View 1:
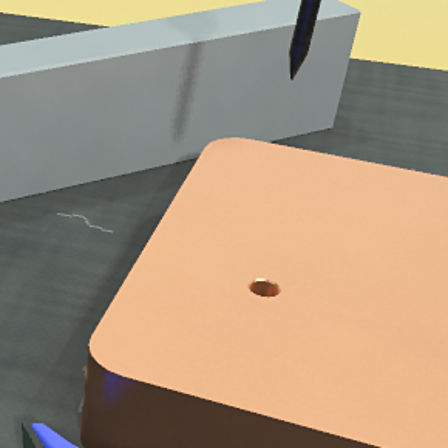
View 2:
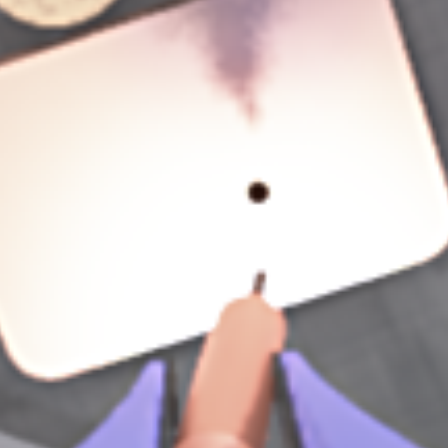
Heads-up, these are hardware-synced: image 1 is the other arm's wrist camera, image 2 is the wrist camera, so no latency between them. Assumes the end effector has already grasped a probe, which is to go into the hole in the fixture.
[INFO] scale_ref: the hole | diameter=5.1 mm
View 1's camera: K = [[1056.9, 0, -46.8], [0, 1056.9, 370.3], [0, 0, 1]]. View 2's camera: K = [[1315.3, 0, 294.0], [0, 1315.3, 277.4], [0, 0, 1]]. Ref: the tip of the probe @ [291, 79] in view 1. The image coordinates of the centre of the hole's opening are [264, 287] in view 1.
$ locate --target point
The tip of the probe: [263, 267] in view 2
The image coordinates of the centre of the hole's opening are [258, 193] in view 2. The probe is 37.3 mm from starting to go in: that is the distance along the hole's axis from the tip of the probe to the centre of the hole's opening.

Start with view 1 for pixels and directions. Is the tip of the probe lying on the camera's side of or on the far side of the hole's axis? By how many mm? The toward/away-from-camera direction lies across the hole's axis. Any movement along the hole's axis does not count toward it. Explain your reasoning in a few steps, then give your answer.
View 1: leading end at [291, 79], hole at [264, 287]
View 2: leading end at [263, 267], hole at [258, 193]
Let g be the gap along the axis, d the offset away from view 1's camera, and s the offset to the right in view 1
s ≈ -2.9 mm
In view 1 it looks 32.0 mm out along the axis: 0.85 g + 0.53 d = 32.0
In view 2 it looks 0.3 mm across the axis (right is positive): -0.93 d - 0.38 s = 0.3
Solving: g = 37.1 mm, d = 0.9 mm
Answer: 0.9 mm to the far side
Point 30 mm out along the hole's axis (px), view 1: [300, 128]
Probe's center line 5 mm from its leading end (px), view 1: [299, 47]
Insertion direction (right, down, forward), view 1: [-0.01, 0.78, 0.62]
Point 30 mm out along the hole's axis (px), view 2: [260, 237]
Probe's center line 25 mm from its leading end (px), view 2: [250, 320]
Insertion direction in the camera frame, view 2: [-0.04, -0.31, 0.95]
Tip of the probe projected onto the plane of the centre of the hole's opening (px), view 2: [260, 208]
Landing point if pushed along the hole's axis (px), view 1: [248, 282]
